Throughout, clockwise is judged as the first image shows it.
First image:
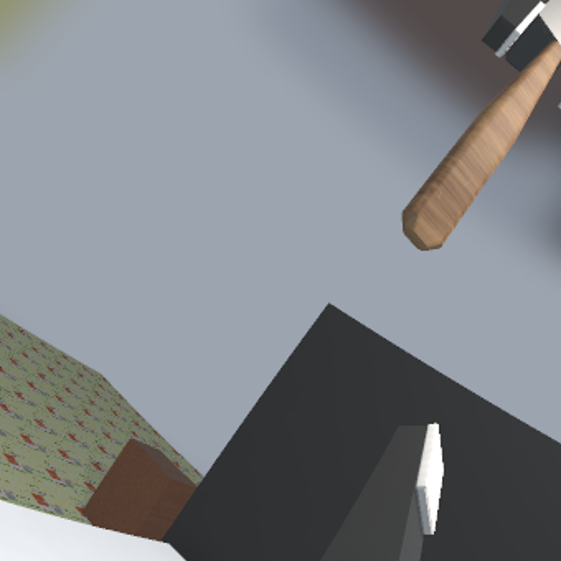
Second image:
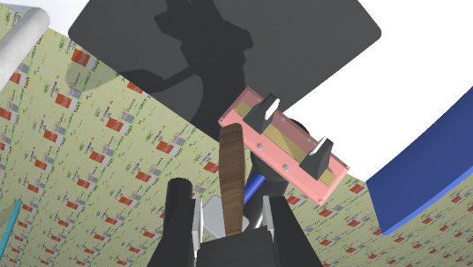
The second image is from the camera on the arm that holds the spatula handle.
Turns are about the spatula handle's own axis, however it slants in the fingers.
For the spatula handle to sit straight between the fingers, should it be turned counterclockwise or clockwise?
counterclockwise
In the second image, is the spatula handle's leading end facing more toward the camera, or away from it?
away
